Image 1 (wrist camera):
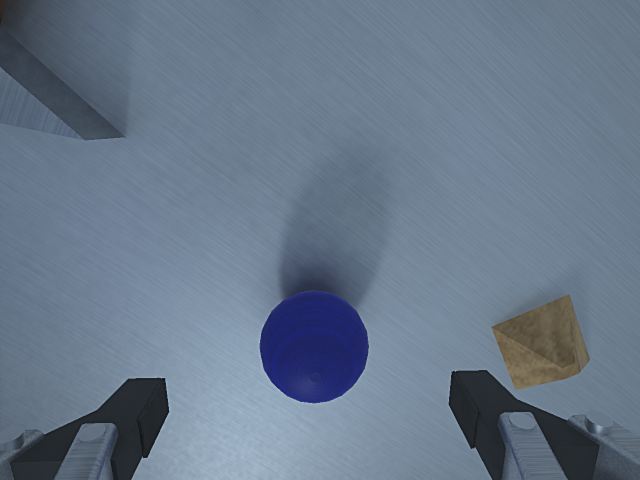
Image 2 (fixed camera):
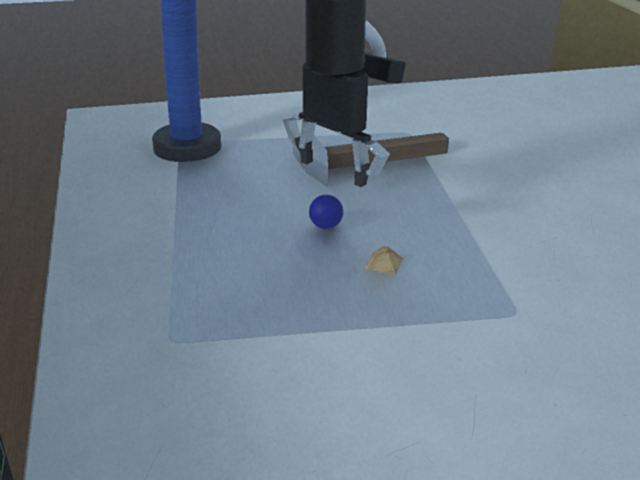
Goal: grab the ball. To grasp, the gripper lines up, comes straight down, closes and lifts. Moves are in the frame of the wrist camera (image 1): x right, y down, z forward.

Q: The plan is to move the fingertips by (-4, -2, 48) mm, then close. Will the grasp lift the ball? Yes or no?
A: Yes

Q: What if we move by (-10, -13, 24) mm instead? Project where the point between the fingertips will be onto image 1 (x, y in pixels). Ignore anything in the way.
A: (279, 319)

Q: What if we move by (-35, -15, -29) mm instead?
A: (102, 367)

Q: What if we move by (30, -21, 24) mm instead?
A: (412, 291)

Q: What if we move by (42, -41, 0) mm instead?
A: (481, 225)

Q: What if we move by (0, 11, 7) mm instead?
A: (310, 423)

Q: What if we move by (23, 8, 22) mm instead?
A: (389, 391)

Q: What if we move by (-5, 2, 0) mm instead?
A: (289, 400)
